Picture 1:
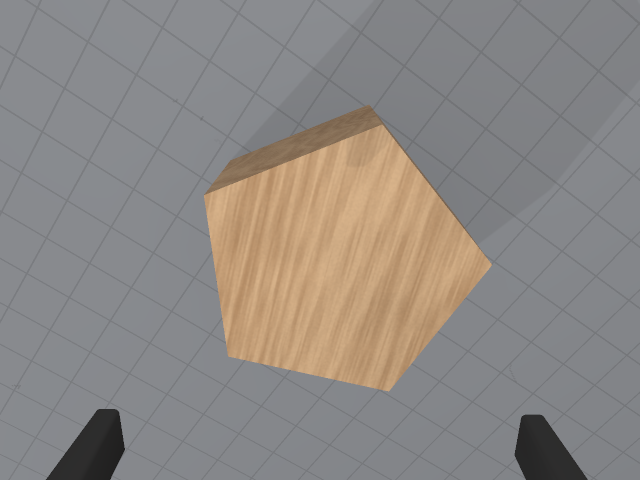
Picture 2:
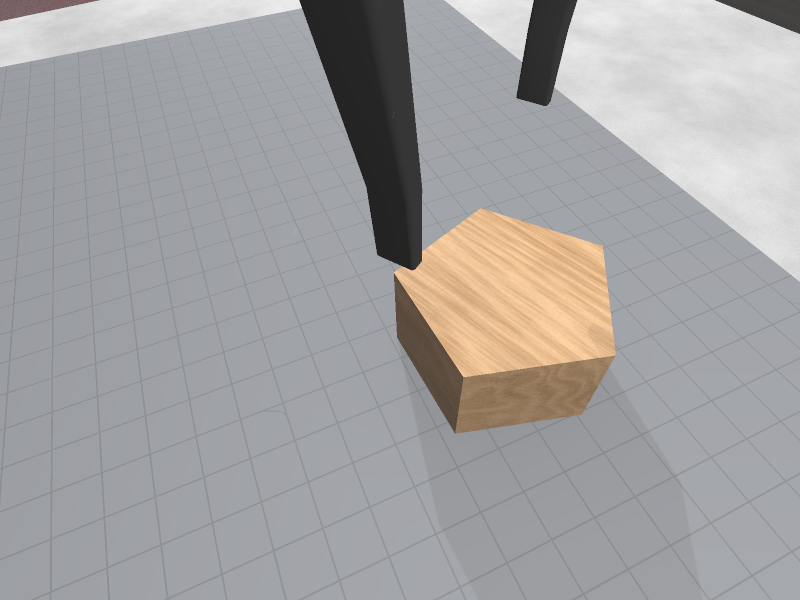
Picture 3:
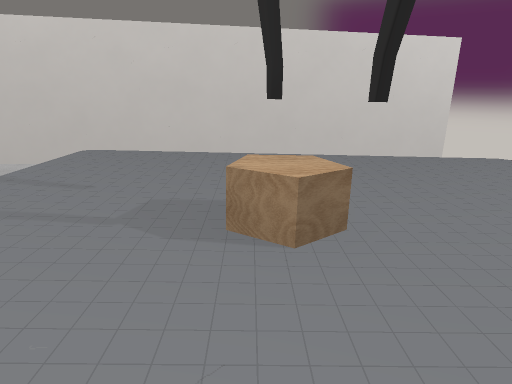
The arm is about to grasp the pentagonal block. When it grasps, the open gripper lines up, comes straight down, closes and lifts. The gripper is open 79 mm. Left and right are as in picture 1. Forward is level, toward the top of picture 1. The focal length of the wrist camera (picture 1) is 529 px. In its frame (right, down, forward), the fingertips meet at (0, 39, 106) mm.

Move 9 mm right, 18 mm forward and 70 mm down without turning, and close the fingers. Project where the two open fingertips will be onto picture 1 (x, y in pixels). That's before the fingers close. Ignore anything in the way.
(222, 227) and (477, 230)

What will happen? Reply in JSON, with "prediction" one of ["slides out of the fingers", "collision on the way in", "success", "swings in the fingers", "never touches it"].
{"prediction": "success"}
